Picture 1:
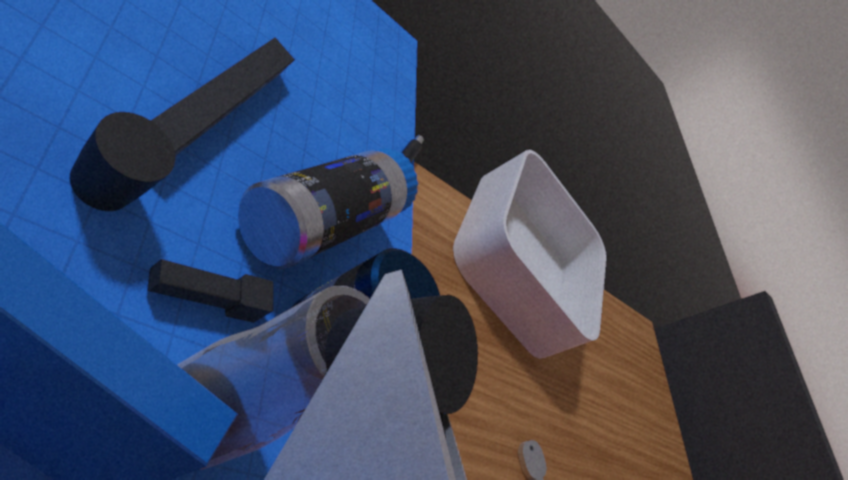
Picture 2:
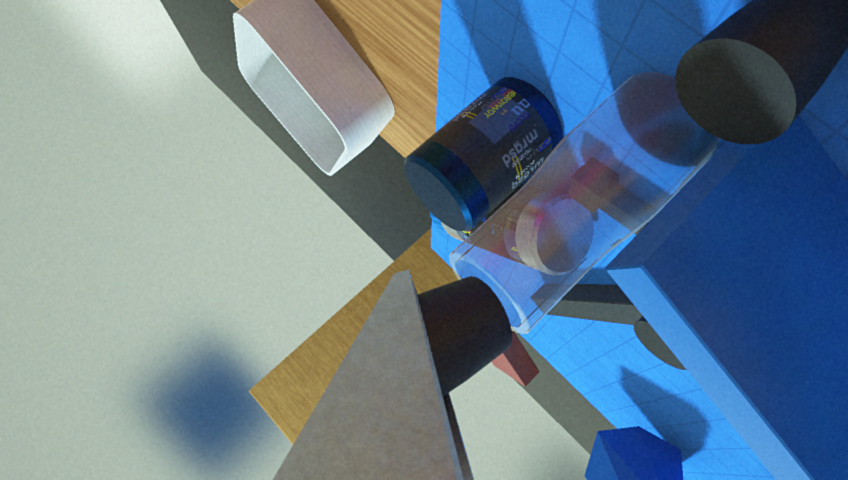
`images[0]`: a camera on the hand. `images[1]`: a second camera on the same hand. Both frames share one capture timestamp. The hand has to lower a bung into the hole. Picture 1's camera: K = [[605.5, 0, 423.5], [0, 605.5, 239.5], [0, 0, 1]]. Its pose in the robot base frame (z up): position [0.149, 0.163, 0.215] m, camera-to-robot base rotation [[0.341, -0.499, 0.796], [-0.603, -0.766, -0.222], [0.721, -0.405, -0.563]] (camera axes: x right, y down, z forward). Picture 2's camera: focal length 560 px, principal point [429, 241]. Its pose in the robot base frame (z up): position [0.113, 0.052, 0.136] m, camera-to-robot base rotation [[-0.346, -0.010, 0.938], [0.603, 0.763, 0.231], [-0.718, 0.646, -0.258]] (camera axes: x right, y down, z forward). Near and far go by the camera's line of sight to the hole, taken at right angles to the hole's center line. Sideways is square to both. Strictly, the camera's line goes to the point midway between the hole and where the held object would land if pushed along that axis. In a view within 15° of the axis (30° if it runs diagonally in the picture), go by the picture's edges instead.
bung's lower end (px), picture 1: [354, 353]
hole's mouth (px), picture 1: [353, 339]
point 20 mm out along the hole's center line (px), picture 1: [402, 316]
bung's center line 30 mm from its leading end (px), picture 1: [449, 353]
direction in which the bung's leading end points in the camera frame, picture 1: [-0.84, 0.10, 0.54]
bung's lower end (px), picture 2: [485, 313]
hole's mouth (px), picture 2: [487, 293]
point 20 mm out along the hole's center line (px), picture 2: [440, 338]
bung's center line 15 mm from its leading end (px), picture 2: [442, 336]
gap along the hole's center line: 7 mm
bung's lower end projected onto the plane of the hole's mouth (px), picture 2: [501, 297]
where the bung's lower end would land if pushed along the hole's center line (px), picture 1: [338, 360]

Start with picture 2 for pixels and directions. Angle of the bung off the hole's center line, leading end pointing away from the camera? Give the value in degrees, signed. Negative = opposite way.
12

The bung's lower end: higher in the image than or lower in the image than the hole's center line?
lower

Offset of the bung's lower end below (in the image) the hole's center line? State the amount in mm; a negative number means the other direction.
4

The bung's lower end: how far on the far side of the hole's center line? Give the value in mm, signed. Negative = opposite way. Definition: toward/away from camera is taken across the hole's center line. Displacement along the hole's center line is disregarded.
-9

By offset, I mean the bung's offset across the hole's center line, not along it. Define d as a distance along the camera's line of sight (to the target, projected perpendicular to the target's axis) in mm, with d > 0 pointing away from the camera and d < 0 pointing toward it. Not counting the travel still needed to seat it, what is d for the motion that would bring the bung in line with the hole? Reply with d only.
9

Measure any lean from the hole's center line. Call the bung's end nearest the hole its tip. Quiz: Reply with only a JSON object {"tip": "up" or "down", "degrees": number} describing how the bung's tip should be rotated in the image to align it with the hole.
{"tip": "up", "degrees": 14}

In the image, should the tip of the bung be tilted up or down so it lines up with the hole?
up
